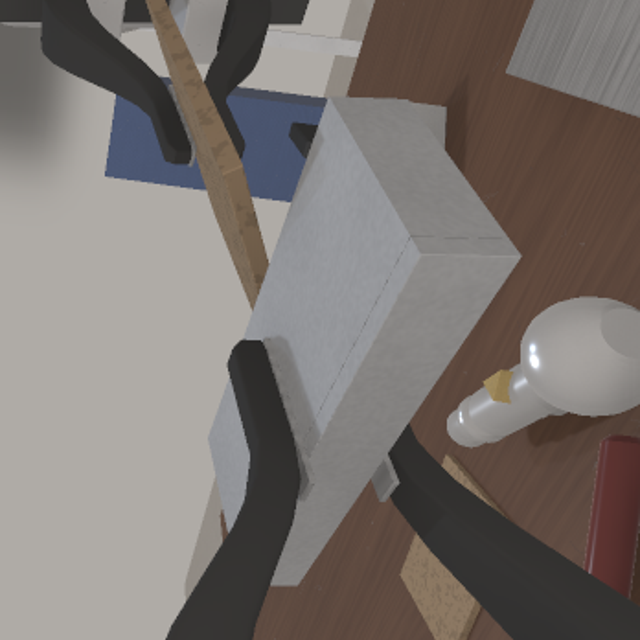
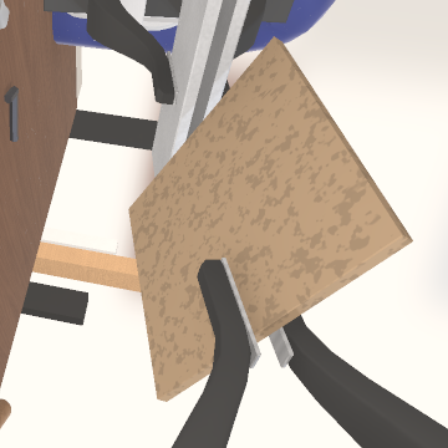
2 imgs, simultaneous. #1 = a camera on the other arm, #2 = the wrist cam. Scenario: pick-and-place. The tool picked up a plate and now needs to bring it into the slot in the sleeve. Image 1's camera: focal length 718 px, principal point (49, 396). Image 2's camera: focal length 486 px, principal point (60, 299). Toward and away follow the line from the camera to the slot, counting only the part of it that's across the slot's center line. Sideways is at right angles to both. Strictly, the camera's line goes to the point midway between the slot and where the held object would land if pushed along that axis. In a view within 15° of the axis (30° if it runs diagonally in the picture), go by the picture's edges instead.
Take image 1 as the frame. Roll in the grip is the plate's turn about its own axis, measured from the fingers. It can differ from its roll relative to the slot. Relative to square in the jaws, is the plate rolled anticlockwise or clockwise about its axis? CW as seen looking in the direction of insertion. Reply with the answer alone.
clockwise
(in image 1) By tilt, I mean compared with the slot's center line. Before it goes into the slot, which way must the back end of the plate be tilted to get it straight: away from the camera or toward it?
The back end must be tilted 2° away from the camera.
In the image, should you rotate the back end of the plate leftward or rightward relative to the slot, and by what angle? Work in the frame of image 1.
Rightward, 3°
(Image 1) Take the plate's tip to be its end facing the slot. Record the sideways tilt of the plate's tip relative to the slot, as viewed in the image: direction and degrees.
Right, 3°
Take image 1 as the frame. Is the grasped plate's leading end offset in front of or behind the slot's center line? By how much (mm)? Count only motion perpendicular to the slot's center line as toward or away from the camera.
4 mm behind
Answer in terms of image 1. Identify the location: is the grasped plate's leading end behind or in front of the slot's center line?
behind
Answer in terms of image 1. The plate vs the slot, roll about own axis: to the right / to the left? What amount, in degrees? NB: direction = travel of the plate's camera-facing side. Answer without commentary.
27° left
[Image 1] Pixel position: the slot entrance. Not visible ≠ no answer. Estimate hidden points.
(284, 304)
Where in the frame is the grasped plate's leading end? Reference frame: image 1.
(273, 315)
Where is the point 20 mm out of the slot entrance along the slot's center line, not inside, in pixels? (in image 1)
(256, 224)
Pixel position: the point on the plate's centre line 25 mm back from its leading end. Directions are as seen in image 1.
(233, 220)
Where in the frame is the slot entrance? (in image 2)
(198, 115)
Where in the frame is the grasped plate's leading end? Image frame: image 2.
(194, 137)
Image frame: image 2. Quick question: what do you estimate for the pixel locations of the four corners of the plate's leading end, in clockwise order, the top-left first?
(273, 35), (282, 41), (135, 211), (128, 208)
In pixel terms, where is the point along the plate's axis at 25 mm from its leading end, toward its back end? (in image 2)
(213, 198)
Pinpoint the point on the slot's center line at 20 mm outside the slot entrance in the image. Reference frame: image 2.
(209, 160)
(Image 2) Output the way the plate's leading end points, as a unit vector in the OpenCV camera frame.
[-0.01, -0.78, 0.62]
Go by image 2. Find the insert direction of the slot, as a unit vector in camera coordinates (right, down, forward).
[0.04, -0.78, 0.62]
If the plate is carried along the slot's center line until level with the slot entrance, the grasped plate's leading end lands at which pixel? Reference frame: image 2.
(192, 131)
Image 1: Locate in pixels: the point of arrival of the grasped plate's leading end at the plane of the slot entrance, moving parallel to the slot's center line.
(277, 328)
